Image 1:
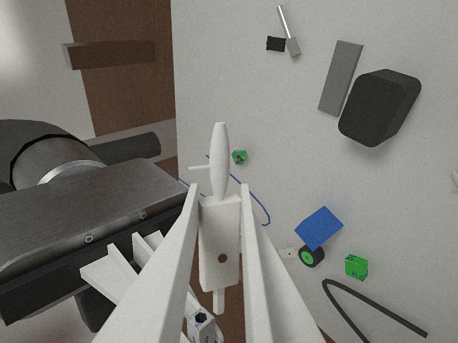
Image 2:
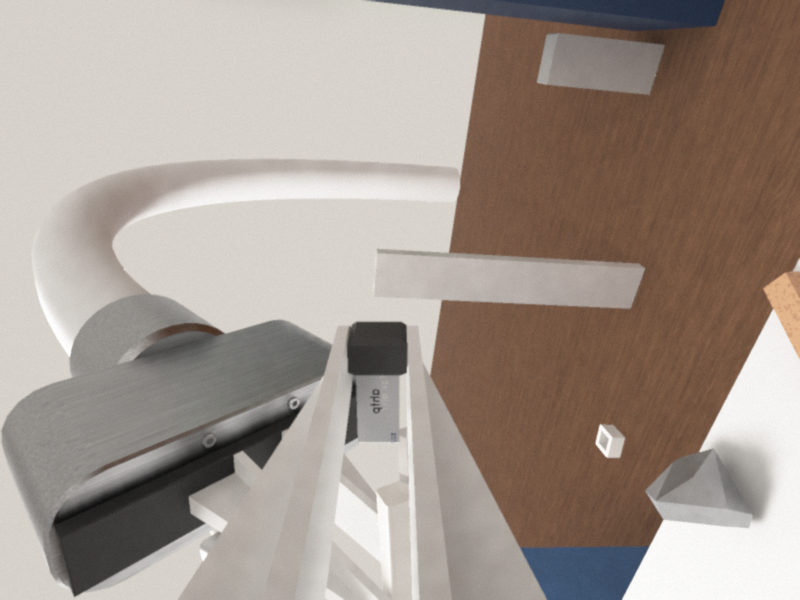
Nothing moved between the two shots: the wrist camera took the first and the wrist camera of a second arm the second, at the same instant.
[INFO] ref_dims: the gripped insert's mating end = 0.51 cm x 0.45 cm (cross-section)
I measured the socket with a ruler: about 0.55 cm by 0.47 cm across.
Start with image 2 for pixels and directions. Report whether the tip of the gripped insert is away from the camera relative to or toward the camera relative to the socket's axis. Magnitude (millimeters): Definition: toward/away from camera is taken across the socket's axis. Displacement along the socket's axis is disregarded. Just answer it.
away, 4.6 mm
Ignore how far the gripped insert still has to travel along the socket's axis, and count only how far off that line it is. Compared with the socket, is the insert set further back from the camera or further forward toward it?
Further back
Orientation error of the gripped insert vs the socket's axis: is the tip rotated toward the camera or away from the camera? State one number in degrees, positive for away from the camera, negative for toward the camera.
3
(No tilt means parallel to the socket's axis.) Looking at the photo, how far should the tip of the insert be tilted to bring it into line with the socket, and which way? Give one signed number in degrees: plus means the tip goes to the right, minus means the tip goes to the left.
2°
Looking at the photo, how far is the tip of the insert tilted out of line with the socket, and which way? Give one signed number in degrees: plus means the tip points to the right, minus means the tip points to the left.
-2°
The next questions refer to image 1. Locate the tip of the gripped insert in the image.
[218, 310]
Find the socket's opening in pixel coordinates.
[200, 317]
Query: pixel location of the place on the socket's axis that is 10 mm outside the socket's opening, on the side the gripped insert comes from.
[200, 301]
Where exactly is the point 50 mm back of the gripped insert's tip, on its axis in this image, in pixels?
[219, 208]
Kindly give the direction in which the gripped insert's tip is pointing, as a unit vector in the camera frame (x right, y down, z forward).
[-0.02, 0.94, 0.34]
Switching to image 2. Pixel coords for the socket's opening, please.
[379, 432]
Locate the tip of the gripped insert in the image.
[406, 432]
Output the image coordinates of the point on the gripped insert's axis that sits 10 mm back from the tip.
[408, 468]
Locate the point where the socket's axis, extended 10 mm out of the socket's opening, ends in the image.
[379, 469]
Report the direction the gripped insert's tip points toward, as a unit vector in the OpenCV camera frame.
[-0.04, -0.96, -0.28]
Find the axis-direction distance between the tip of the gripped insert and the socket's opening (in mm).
3.1 mm
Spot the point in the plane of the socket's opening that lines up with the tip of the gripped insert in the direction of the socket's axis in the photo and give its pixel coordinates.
[407, 420]
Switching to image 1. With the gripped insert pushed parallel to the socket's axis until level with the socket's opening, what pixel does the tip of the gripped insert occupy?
[218, 315]
